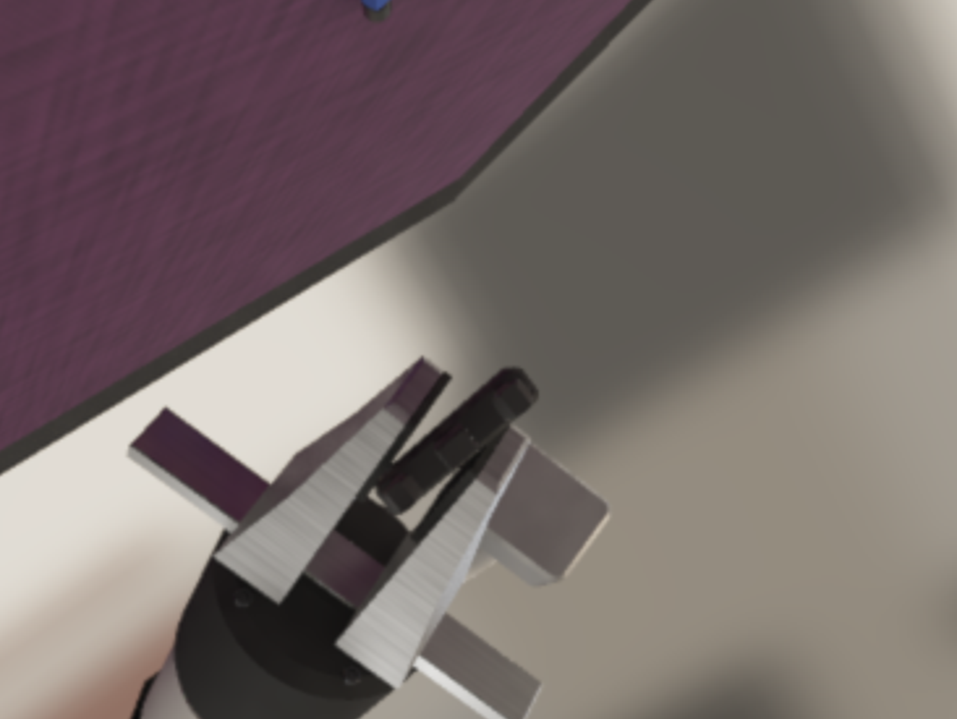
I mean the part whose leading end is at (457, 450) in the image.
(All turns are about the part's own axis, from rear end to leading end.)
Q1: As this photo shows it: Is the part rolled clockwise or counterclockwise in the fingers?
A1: Clockwise

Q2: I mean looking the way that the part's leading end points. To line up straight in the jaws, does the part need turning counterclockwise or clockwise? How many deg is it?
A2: 14° clockwise
